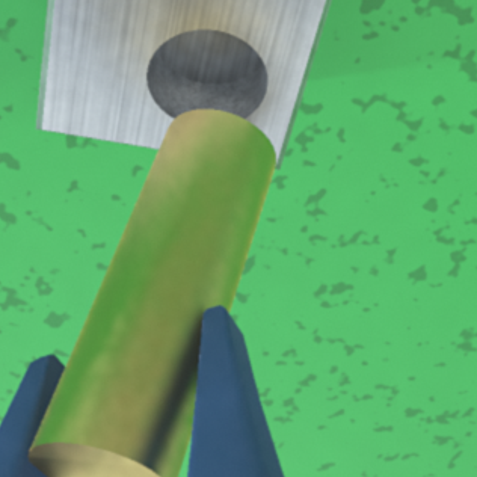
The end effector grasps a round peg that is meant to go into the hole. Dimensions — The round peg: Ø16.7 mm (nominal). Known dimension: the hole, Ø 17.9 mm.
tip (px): [221, 149]
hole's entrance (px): [207, 80]
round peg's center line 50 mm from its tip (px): [100, 475]
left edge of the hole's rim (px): [146, 76]
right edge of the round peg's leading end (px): [276, 162]
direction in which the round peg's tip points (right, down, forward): [0.19, -0.73, 0.66]
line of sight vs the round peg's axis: 51.4°
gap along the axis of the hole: 7.3 mm
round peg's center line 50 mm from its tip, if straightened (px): [204, 447]
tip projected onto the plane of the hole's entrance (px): [223, 119]

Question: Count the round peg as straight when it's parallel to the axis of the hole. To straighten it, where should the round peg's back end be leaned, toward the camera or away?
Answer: It should be leaned toward the camera.

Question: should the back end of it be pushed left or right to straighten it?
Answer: right

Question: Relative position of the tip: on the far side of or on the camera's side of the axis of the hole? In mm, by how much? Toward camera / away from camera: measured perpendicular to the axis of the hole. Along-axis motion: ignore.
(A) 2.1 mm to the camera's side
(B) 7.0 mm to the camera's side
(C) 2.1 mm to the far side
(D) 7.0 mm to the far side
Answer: D

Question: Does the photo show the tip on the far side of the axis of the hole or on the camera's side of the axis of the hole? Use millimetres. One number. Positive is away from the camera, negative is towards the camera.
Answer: 7.0
